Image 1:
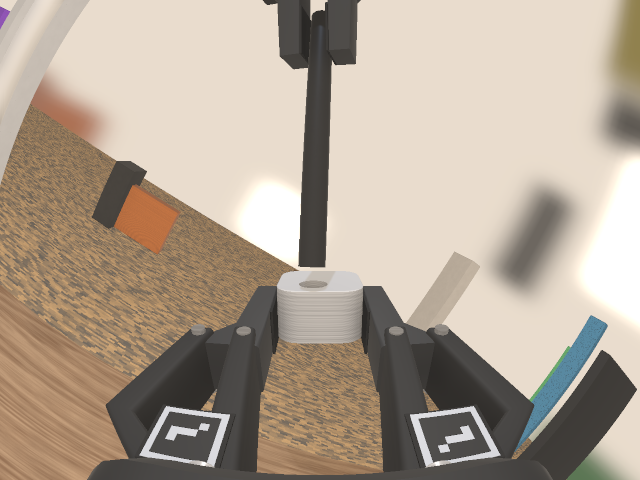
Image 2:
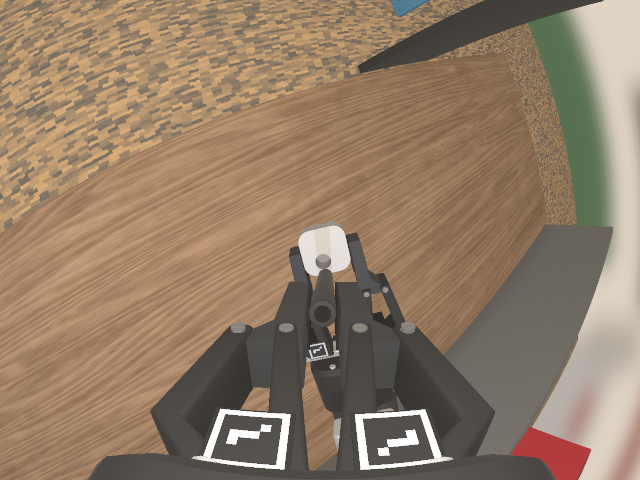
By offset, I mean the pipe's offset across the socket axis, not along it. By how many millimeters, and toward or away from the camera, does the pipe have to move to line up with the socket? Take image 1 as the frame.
8.1 mm away from the camera.

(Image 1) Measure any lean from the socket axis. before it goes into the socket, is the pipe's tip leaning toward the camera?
yes

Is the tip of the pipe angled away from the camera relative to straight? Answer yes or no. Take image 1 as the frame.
no

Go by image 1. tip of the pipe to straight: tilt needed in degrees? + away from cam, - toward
+11°

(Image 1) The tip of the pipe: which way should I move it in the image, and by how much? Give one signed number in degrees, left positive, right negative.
-2°
